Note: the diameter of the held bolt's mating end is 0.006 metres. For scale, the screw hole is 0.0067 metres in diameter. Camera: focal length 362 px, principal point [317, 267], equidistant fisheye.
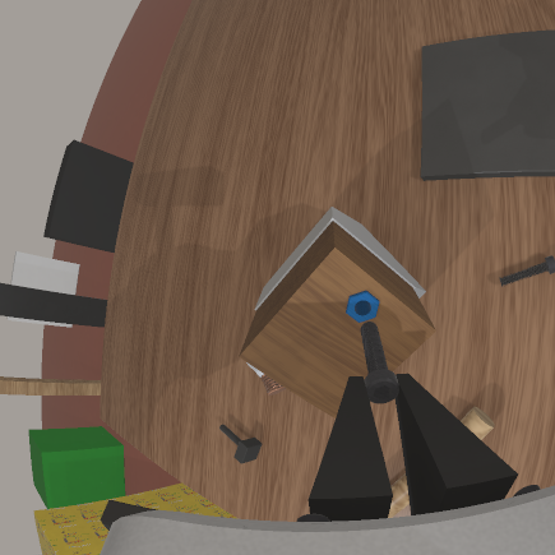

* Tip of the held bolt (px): [368, 328]
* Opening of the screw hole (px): [362, 308]
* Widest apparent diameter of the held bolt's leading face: 17 px
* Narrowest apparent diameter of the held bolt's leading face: 14 px
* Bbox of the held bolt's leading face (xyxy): [360, 321, 377, 335]
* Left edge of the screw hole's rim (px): [354, 309]
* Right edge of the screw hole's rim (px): [371, 306]
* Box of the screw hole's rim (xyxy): [354, 300, 371, 315]
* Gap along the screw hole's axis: 21.1 mm
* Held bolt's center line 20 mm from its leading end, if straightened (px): [375, 362]
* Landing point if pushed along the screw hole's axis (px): [363, 302]
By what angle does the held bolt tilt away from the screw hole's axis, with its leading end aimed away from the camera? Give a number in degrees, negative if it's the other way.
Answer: -2.7
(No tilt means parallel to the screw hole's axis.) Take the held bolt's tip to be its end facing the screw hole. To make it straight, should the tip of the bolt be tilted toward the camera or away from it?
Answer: The tip should be tilted 2.7° away from the camera.
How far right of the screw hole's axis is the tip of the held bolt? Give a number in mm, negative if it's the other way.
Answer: 0.7
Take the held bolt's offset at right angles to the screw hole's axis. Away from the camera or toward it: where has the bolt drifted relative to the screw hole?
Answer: Toward it
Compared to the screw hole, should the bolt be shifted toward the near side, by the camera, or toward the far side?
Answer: Toward the far side, 2.5 mm.
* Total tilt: 2.7°
